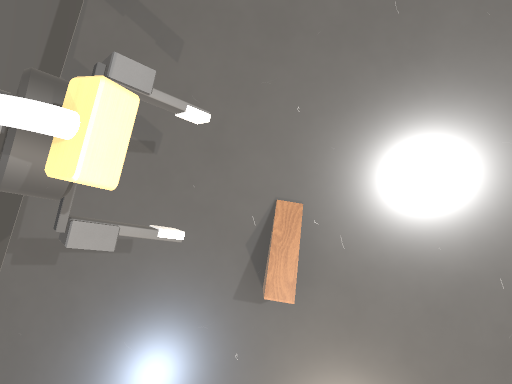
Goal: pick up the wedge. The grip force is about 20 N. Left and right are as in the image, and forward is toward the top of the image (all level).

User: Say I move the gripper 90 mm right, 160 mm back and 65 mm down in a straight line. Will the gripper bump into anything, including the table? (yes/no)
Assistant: yes
